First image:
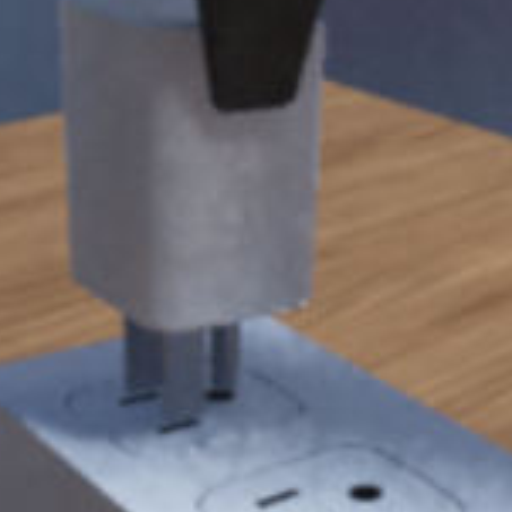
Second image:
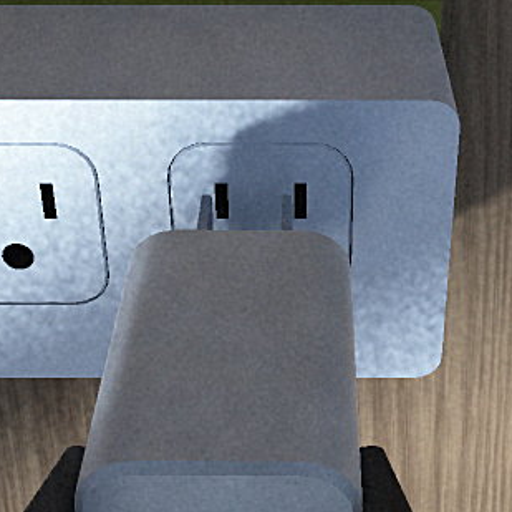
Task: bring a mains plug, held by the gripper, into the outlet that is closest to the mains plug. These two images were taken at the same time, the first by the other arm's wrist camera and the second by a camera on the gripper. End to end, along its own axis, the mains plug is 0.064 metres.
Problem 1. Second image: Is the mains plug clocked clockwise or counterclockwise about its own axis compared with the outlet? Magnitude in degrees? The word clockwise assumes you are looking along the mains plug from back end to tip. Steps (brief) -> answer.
Across its tip, its midline runs from (204, 235) to (292, 235)
Matched to the outlet, that would run from (204, 235) to (292, 235)
So it's rolled about 0°
So: 0°

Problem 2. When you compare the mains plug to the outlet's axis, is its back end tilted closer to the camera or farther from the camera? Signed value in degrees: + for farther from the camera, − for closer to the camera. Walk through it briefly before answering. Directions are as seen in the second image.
If it were straight, the mains plug would be seen about 35° from end-on
It's seen about 36° from end-on
Its back end leans 36 - 35 = 1° farther from the camera, so its tip points closer to the camera
So: 1
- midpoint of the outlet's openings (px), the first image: (187, 404)
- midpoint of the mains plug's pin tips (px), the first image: (193, 395)
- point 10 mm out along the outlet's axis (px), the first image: (185, 349)
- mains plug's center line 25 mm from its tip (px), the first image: (193, 252)
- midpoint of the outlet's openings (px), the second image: (261, 227)
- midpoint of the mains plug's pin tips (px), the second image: (248, 235)
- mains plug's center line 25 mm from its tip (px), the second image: (239, 337)
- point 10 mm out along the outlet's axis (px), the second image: (259, 263)
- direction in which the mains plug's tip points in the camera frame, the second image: [0.00, -0.53, 0.85]
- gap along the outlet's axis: 2.5 mm
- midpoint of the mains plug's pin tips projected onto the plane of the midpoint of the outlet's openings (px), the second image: (249, 227)
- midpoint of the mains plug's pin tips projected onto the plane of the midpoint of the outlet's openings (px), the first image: (193, 408)
